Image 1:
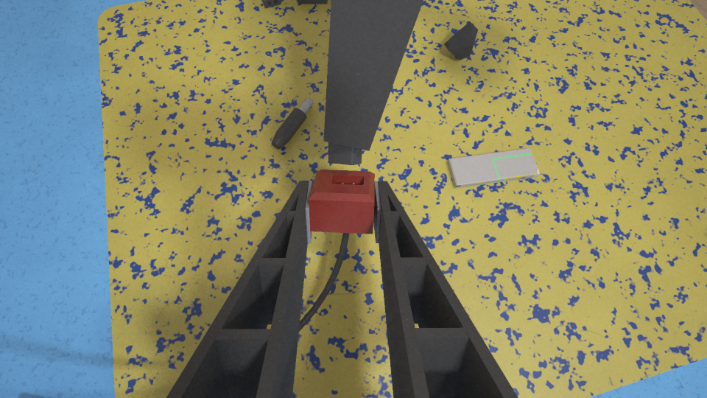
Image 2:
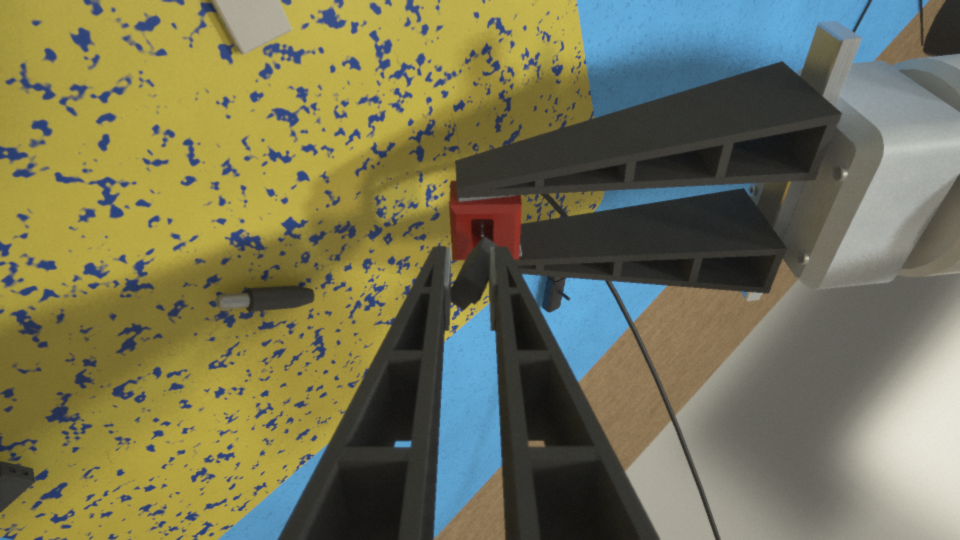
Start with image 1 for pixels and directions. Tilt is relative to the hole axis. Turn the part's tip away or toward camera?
away

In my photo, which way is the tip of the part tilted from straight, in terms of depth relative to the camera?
Toward the camera

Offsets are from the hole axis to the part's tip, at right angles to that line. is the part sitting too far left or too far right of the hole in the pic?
too far left

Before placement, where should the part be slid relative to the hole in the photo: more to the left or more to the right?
It should be slid more to the right.
